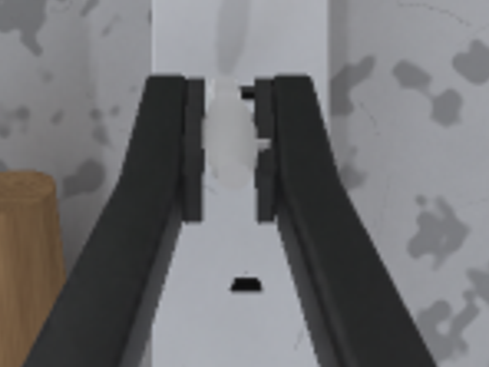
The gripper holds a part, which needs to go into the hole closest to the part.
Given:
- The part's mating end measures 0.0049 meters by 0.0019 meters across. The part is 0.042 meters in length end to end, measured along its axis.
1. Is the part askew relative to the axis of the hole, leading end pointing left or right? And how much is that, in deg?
left, 2 degrees
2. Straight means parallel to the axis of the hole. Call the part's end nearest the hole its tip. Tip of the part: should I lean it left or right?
Right.
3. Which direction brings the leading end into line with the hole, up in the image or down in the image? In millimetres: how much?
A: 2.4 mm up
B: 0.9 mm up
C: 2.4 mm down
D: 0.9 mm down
C
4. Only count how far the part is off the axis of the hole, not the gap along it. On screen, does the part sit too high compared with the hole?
Yes
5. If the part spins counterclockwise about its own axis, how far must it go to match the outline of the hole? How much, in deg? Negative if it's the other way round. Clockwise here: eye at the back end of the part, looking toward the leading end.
0
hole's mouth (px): x=246, y=93
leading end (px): x=224, y=79
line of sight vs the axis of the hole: 15 degrees
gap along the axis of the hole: 0.6 mm
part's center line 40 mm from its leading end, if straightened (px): x=221, y=169
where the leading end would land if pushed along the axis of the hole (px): x=224, y=78
